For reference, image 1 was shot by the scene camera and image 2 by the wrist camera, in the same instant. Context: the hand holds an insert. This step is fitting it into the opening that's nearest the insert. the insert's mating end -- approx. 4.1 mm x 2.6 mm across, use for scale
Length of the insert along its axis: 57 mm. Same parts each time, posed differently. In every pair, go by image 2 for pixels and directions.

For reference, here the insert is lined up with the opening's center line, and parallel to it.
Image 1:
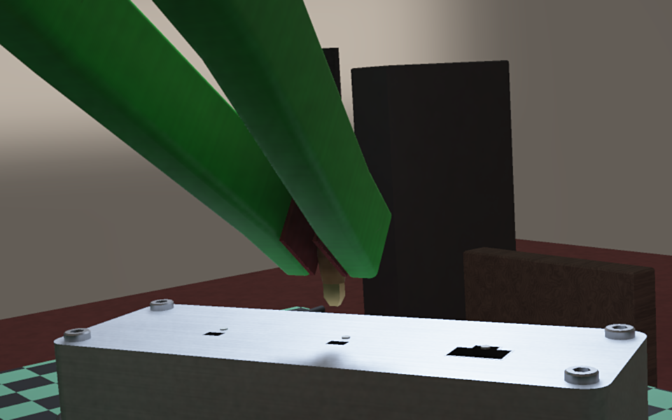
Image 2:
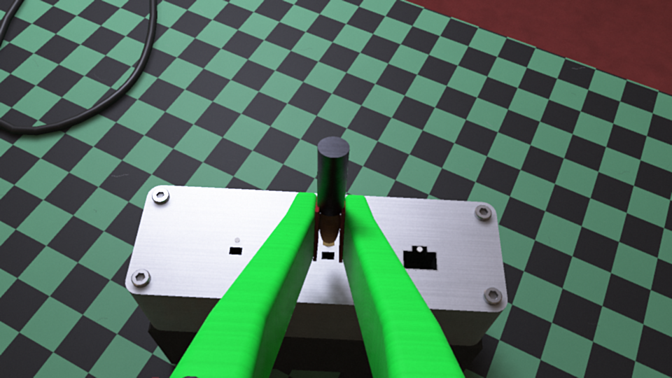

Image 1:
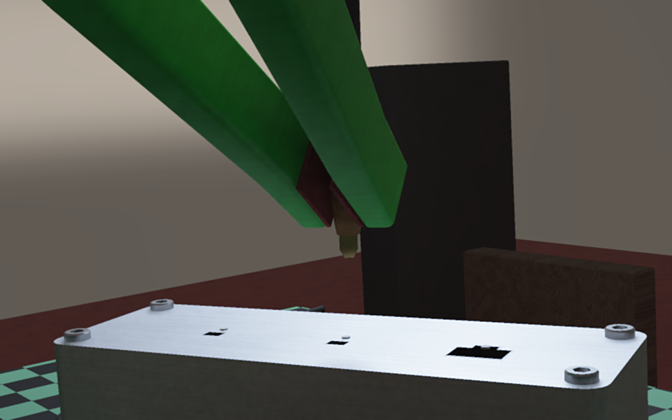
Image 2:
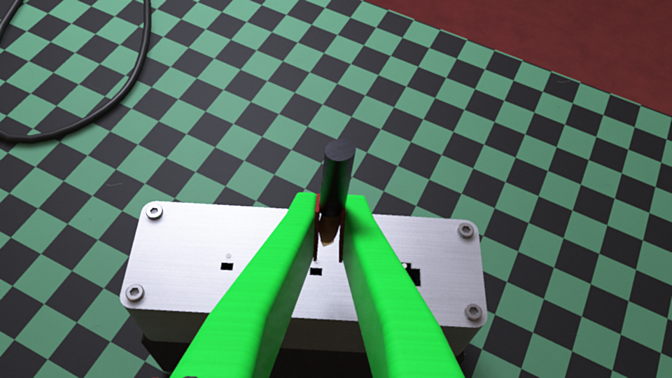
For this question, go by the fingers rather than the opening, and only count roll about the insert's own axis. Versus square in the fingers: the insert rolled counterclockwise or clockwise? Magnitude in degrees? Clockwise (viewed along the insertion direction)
27° counterclockwise
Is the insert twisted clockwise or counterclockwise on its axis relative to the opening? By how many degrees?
27° counterclockwise
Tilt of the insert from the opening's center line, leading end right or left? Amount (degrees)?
2° left
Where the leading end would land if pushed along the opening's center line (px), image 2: (324, 267)
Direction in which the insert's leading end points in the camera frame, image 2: [-0.08, 0.52, 0.85]

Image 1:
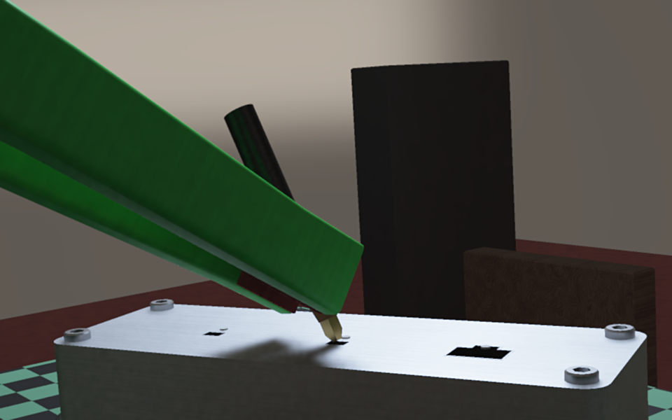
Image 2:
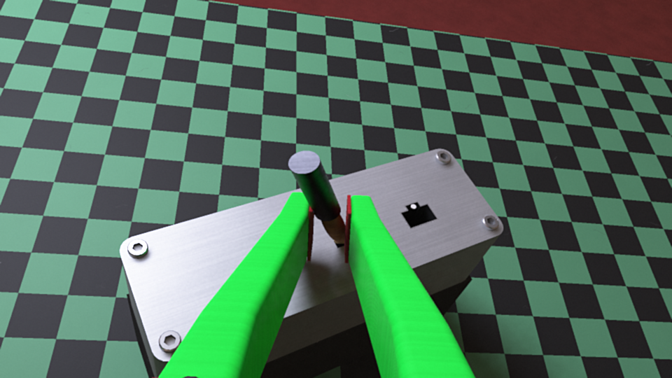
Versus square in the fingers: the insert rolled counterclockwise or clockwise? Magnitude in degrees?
1° counterclockwise
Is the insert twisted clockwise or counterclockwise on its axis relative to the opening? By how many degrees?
29° clockwise
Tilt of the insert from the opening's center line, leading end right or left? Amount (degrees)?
17° right
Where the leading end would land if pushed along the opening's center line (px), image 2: (341, 242)
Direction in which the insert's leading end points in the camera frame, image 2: [0.19, 0.45, 0.87]

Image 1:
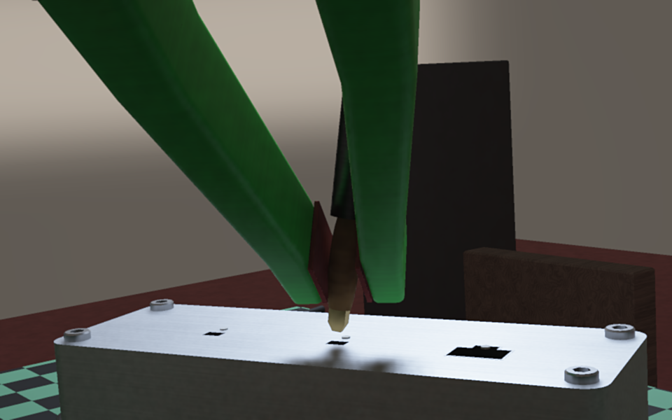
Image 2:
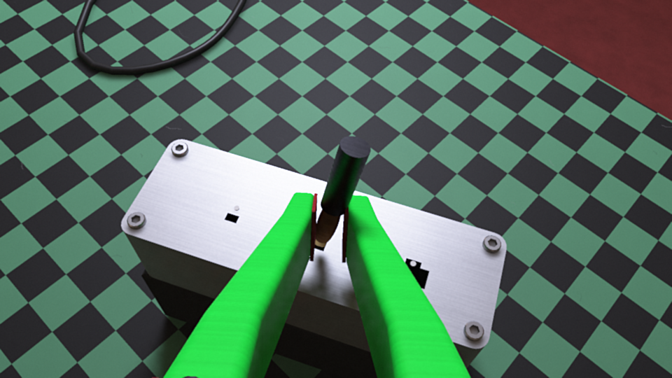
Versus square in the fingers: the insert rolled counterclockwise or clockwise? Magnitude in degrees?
12° clockwise
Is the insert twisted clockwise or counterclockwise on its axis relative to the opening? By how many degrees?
4° counterclockwise
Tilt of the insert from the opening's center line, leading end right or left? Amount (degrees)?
9° left
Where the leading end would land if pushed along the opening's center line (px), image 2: (319, 248)
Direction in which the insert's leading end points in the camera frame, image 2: [-0.19, 0.54, 0.82]

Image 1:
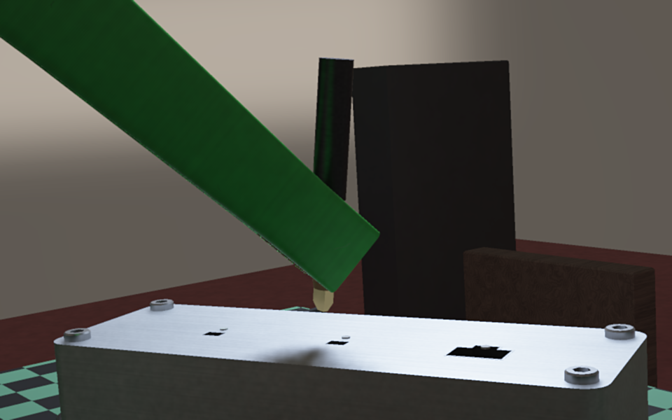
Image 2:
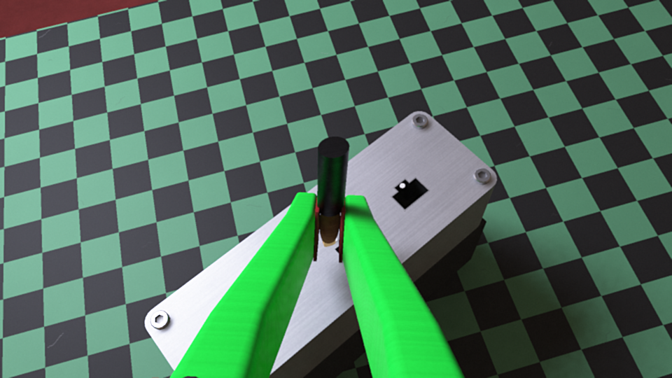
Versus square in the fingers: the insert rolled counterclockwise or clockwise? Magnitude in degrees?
20° counterclockwise
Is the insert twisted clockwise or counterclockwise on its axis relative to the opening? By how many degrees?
22° clockwise
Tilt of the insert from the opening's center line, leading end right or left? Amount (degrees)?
6° left
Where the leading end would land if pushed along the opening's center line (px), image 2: (329, 251)
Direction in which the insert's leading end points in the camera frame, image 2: [-0.03, 0.54, 0.84]
